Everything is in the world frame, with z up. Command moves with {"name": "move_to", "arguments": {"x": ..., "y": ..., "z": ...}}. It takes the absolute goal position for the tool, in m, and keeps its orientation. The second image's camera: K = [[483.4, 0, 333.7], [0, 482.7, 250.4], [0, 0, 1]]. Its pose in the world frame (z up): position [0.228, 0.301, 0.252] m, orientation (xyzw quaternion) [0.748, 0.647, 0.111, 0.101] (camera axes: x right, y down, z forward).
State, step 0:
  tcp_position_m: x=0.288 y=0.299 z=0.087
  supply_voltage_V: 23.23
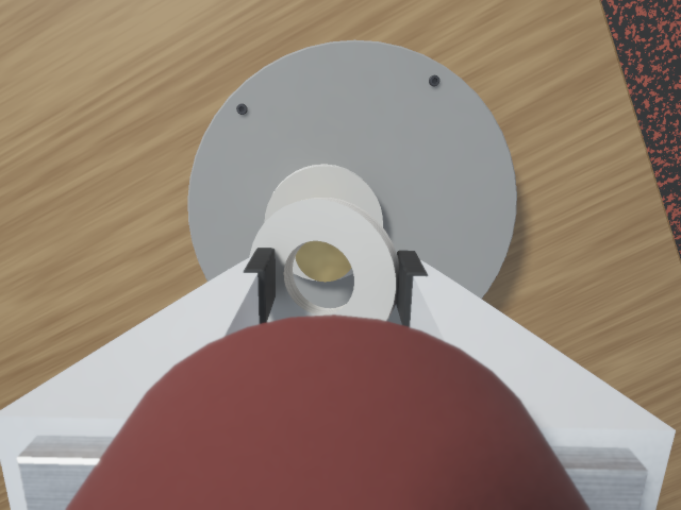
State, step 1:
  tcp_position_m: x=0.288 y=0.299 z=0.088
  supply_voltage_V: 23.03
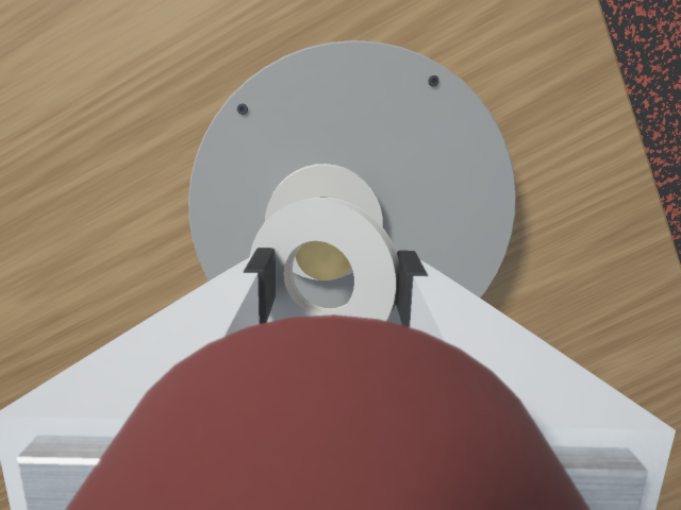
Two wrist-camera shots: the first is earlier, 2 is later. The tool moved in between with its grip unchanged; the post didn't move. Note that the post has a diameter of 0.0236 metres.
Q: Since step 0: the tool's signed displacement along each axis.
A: x=0.000 y=0.000 z=0.001
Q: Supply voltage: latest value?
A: 23.03 V
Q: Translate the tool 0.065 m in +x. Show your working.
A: Now at x=0.288 y=0.299 z=0.088
Move by x=0.065 y=0.000 z=0.000
x: 0.288 + 0.065 = 0.353
y: 0.299 + 0.000 = 0.299
z: 0.088 + 0.000 = 0.088
So: {"name": "move_to", "arguments": {"x": 0.353, "y": 0.299, "z": 0.088}}
